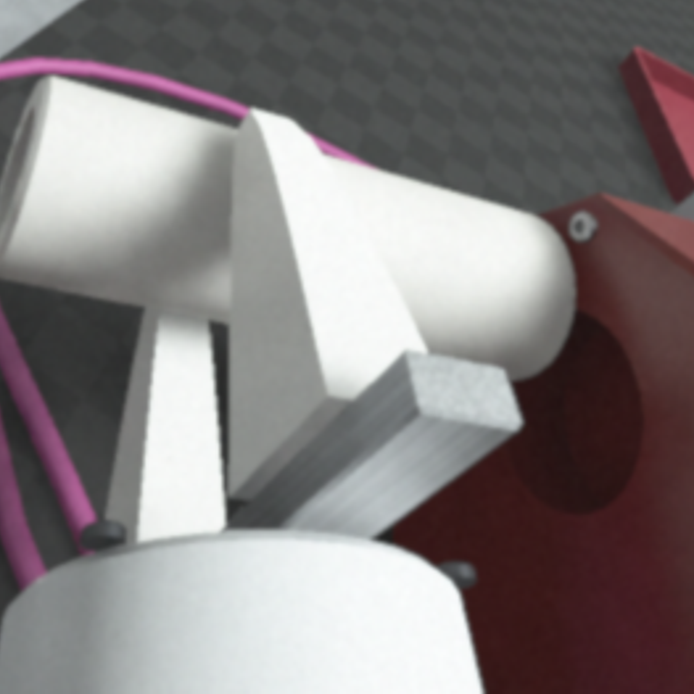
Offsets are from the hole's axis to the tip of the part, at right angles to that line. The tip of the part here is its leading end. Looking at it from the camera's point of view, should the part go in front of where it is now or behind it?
front
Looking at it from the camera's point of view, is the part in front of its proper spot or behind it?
behind
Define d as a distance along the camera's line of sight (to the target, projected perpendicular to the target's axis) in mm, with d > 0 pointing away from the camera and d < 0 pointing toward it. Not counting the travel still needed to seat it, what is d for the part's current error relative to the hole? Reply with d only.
14.6
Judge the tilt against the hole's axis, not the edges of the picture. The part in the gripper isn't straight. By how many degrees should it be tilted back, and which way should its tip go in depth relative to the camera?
2°, tip toward the camera
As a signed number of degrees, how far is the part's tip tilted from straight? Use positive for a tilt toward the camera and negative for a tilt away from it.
-2°
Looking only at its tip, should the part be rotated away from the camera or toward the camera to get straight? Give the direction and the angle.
Toward the camera, 2°
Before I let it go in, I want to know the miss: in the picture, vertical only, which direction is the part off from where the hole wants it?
Up
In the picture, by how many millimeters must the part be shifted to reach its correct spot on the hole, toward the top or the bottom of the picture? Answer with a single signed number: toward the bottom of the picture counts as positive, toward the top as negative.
+19.5 mm
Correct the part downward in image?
Yes
